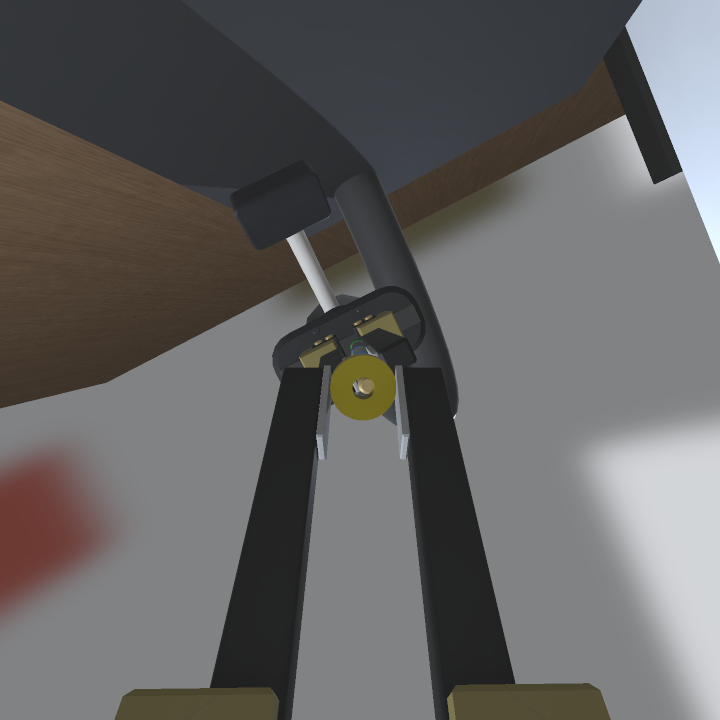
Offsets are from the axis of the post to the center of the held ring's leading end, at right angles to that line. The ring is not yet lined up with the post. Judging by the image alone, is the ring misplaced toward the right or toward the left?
Toward the left
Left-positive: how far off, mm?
1.8 mm
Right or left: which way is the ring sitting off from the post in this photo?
left
